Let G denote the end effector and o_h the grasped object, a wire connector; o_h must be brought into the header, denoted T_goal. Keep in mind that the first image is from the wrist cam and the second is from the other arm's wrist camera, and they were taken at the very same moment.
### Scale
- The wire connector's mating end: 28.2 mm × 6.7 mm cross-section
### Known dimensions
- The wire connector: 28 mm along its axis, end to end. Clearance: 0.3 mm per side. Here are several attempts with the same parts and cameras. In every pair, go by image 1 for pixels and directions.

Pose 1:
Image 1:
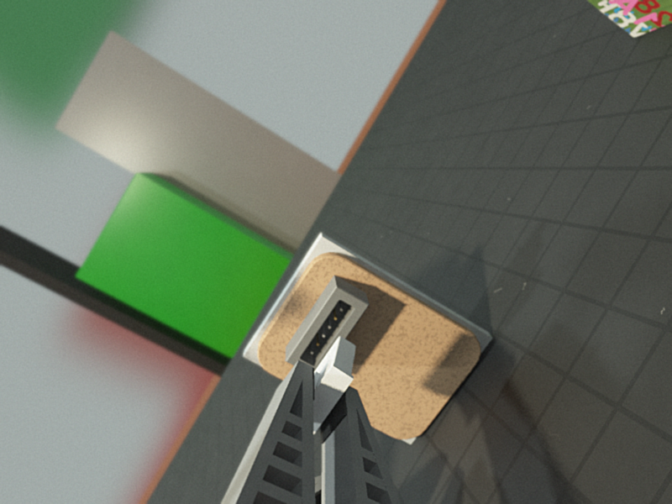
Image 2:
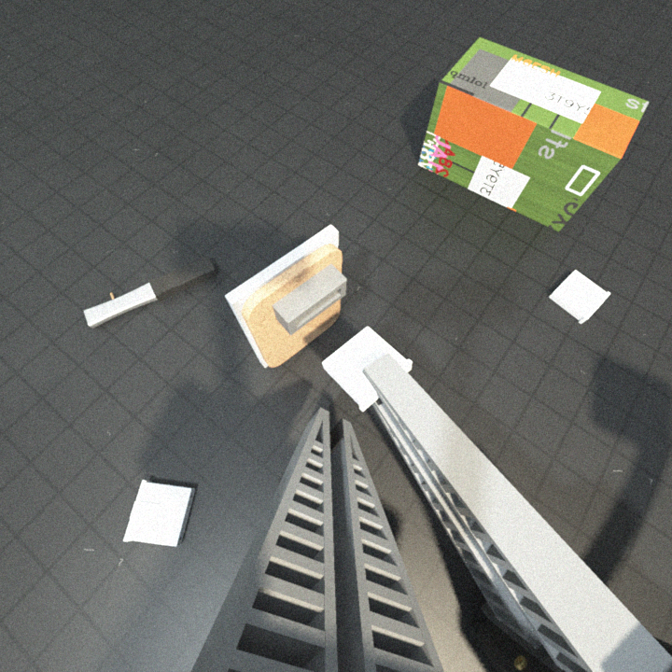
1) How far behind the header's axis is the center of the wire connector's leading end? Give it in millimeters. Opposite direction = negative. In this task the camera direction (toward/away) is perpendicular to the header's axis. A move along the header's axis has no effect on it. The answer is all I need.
+2.8

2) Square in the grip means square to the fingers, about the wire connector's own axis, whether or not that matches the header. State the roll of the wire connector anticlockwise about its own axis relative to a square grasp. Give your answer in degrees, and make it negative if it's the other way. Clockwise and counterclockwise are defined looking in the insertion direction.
0

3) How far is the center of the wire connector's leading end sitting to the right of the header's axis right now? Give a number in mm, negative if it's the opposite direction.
-2.0

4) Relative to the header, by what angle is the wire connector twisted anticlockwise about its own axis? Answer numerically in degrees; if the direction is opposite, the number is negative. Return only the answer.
0

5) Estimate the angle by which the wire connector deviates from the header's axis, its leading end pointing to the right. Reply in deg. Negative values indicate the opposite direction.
+9
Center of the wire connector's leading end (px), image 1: (325, 372)
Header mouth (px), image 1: (326, 333)
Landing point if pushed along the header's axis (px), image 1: (322, 341)

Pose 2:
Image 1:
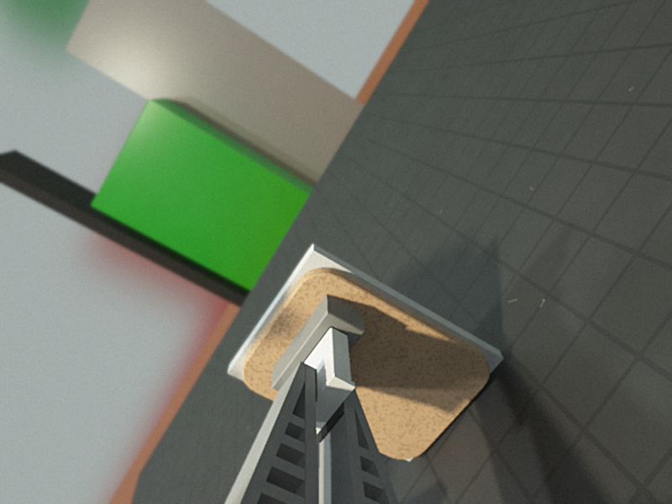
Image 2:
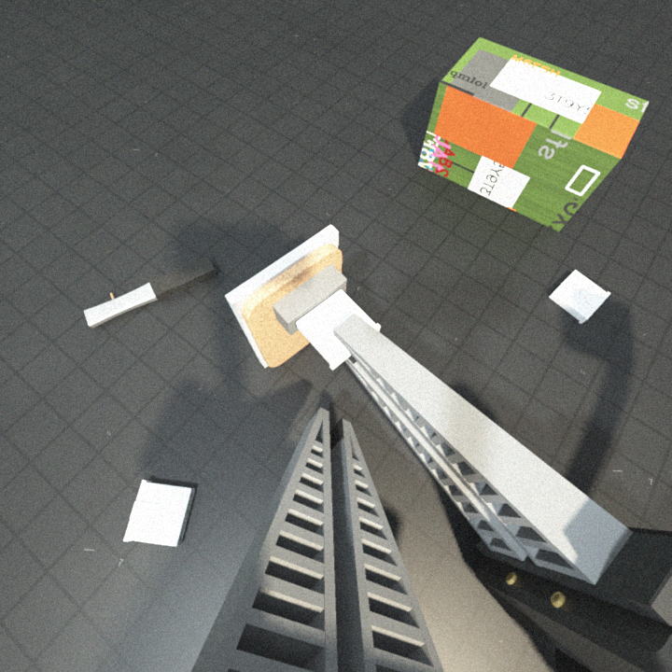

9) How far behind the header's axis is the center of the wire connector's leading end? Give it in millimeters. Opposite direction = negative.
0.0

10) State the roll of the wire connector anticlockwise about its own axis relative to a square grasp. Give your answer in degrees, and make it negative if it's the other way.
0

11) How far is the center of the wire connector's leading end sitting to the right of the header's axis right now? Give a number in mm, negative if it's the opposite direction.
0.0

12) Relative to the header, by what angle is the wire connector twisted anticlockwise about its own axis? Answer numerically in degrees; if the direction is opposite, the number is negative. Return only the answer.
0

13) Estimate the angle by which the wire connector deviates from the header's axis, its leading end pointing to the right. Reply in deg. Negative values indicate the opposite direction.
0
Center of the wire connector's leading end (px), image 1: (316, 361)
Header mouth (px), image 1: (316, 360)
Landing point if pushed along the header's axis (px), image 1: (316, 360)

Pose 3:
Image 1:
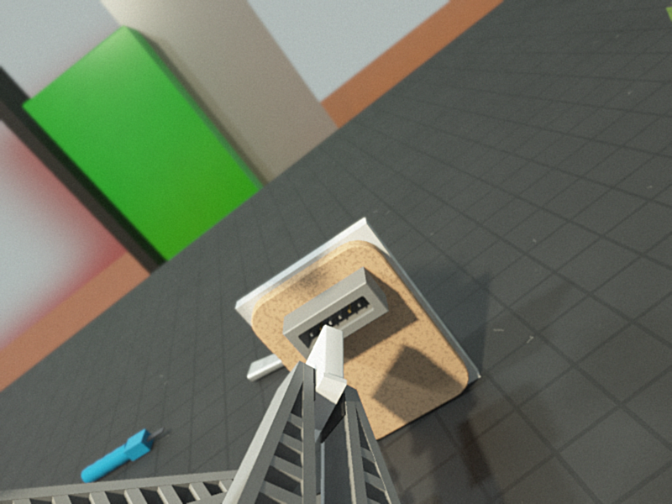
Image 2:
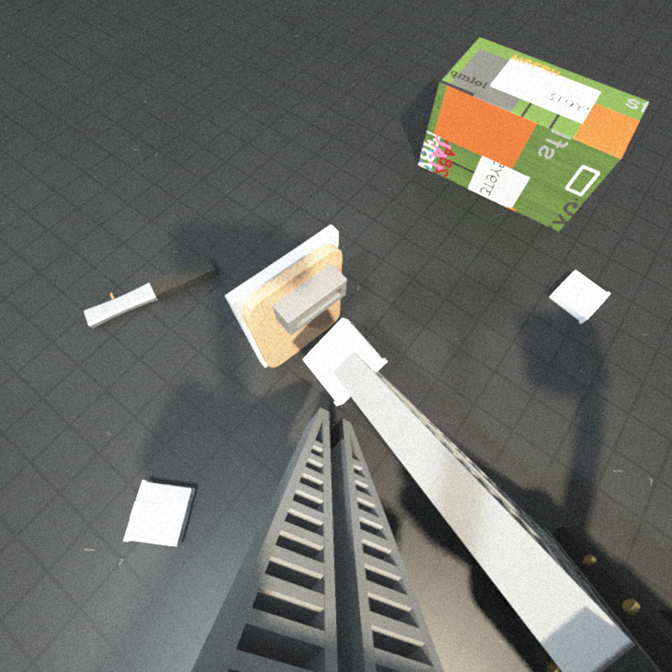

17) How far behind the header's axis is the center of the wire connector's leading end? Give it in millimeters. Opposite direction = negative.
+5.3

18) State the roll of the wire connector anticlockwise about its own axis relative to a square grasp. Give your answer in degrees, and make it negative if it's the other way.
+11

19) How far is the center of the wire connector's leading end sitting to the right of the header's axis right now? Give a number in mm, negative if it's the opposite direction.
-6.4

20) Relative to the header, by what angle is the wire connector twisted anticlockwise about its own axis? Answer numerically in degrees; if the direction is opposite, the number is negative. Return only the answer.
+32

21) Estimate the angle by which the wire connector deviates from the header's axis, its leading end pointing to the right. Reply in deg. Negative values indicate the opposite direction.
+2
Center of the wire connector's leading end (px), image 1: (318, 359)
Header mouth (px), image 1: (335, 323)
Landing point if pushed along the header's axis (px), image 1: (318, 336)

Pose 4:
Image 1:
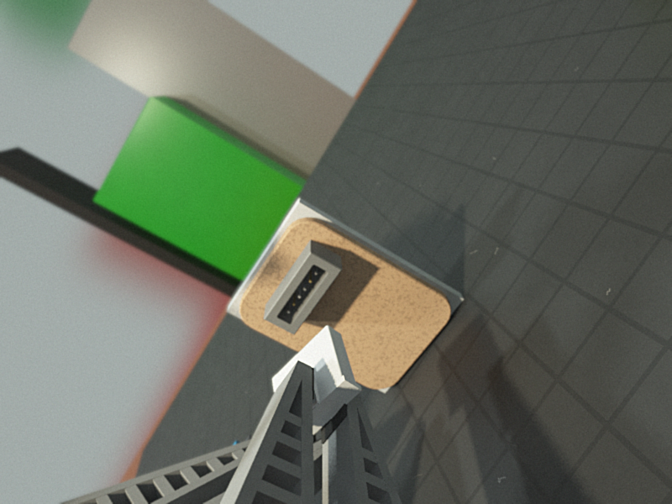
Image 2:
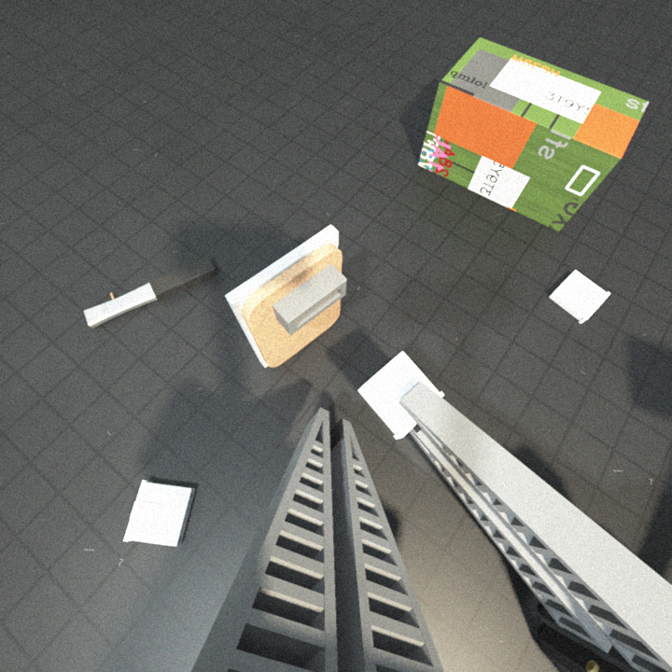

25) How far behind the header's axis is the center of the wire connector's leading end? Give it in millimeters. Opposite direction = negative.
-0.5

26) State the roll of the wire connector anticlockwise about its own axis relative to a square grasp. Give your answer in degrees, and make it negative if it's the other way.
-10

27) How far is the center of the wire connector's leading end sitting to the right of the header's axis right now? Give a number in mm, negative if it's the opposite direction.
+2.3

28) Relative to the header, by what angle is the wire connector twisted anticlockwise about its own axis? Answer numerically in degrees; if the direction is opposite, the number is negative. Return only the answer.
-10

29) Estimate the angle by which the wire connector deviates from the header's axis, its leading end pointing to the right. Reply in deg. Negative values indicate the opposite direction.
-9
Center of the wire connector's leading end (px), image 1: (306, 356)
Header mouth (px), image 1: (302, 295)
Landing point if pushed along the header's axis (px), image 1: (307, 294)

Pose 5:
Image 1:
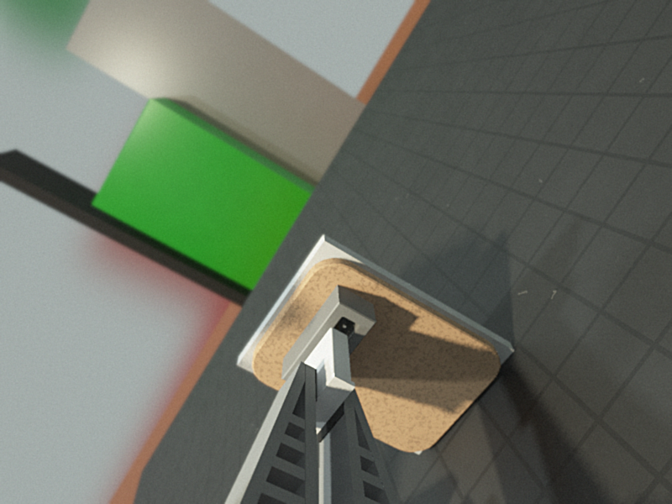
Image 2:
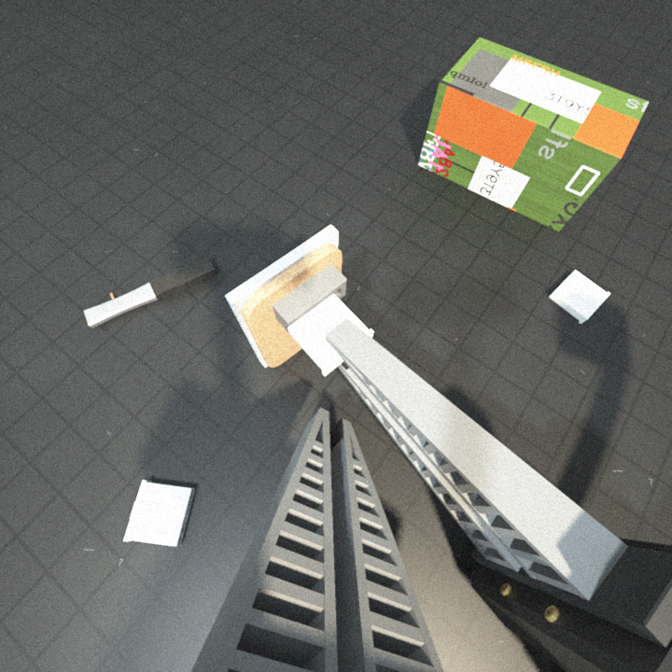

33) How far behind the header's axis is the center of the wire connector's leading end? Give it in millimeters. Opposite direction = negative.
+3.4

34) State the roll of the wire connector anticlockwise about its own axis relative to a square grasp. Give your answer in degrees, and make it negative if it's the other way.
0

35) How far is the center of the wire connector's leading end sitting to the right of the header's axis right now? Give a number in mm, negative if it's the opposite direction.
-3.8

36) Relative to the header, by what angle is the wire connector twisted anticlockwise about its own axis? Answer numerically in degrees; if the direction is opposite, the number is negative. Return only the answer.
0

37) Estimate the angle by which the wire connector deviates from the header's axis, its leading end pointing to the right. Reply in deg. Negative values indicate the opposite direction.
0
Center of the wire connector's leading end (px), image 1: (316, 361)
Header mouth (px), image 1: (327, 351)
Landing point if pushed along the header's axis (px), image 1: (316, 360)
